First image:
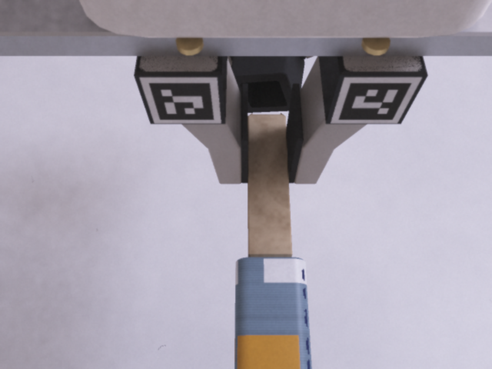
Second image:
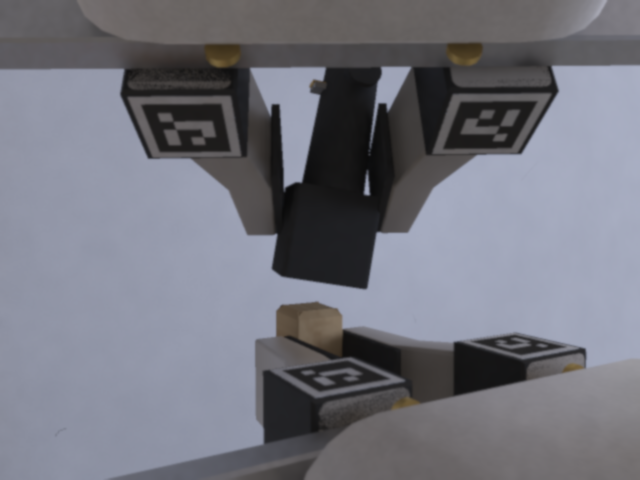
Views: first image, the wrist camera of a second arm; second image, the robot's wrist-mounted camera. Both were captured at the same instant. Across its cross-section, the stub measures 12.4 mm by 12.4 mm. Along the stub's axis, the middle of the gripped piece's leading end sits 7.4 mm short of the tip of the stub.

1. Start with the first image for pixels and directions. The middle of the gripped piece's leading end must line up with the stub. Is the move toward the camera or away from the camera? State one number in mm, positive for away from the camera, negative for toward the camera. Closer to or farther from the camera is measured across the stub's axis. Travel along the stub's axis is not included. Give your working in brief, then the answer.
The first image: leading end at x=264, y=94, stub at x=265, y=121
The second image: leading end at x=316, y=279, stub at x=308, y=306
Let g be the gap along the axis, d the offset away from the first image's camera, and s the offset to the right in the first image
s ≈ -0.4 mm
In the first image it looks 8.9 mm out along the axis: 0.83 g - 0.56 d = 8.9
In the second image it looks 6.3 mm out along the axis: 0.98 g + 0.17 d + 0.08 s = 6.3
Solving: g = 7.3 mm, d = -5.0 mm
=> +5.0

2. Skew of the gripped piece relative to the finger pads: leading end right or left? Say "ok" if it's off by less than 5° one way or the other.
Left

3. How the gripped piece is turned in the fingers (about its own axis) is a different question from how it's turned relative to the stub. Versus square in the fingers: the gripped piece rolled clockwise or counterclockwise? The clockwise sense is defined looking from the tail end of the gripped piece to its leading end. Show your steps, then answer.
Across its leading end, its midline runs from x=236, y=96 to x=293, y=93
Square in the fingers, that would run from x=238, y=99 to x=291, y=90
So it's rolled about 9° counterclockwise
=> Counterclockwise

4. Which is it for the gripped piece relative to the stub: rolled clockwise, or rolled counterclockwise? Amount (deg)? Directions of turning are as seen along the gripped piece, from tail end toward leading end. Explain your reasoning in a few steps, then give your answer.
Across its leading end, its midline runs from x=236, y=96 to x=293, y=93
Matched to the stub, that would run from x=235, y=90 to x=293, y=99
So it's rolled about 18° clockwise
=> Clockwise, 18°

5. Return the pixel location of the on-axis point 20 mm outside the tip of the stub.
x=264, y=75

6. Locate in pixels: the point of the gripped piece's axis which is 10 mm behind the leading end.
x=268, y=71

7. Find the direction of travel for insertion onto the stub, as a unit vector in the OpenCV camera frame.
[0.00, 0.90, -0.43]

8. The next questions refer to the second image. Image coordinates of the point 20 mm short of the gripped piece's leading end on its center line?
x=330, y=194

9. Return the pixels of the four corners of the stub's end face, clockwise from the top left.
x=279, y=304, x=317, y=300, x=339, y=308, x=299, y=312

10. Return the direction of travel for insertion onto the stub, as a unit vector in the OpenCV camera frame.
[-0.01, 1.00, 0.07]

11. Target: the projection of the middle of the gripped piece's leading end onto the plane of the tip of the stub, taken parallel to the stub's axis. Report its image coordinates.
x=316, y=310

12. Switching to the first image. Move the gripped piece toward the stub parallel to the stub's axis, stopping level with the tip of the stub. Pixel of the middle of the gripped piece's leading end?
x=264, y=113
